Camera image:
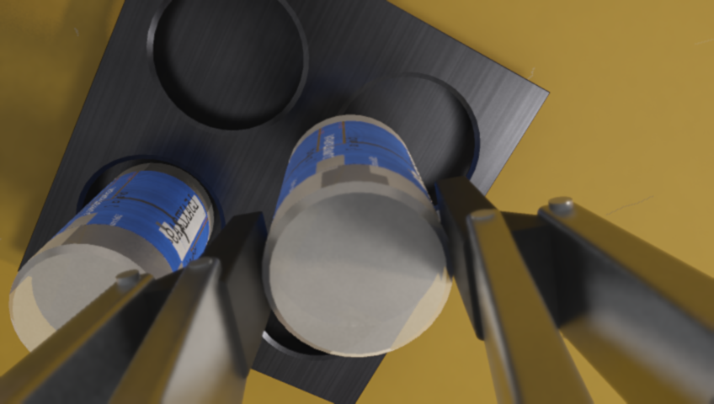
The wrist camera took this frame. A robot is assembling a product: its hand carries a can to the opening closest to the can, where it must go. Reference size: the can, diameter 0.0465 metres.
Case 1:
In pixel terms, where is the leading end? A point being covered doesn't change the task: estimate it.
(350, 176)

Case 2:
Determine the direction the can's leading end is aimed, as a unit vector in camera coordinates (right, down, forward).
[-0.03, -0.31, 0.95]

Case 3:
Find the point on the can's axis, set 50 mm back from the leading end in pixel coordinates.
(354, 222)

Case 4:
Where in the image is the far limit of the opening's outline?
(419, 212)

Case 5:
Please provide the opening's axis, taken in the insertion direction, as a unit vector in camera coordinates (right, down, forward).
[-0.04, -0.34, 0.94]

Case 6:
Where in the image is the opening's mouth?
(404, 148)

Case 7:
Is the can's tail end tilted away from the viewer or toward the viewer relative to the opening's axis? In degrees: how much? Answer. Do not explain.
Toward, 1.5 degrees

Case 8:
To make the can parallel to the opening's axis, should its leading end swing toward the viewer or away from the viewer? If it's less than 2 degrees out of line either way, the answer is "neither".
neither

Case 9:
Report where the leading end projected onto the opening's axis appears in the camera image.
(410, 162)

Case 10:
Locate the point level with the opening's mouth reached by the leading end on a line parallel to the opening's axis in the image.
(349, 161)

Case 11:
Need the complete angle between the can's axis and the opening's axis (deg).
1.5 degrees
